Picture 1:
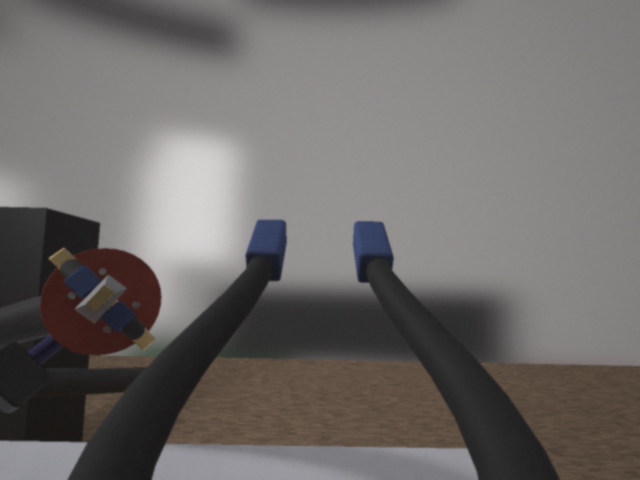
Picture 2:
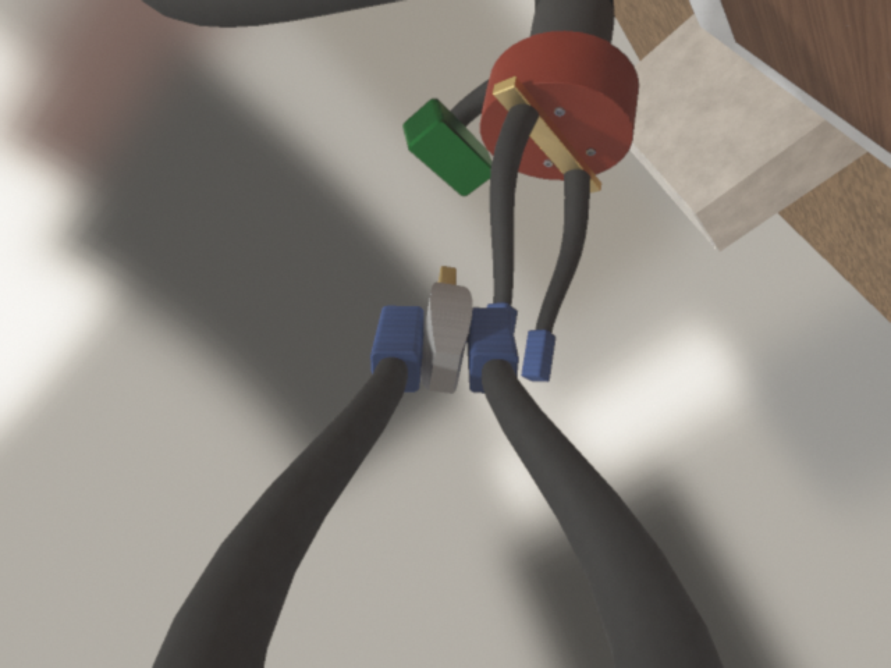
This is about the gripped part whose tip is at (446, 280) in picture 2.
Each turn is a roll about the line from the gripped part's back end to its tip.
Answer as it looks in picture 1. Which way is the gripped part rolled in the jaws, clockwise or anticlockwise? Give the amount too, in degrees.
Anticlockwise, 8 deg
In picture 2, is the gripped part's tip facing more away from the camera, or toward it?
Away
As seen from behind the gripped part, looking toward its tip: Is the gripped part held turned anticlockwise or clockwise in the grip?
Clockwise
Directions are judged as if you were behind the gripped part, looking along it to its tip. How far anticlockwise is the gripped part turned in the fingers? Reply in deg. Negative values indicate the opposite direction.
-8
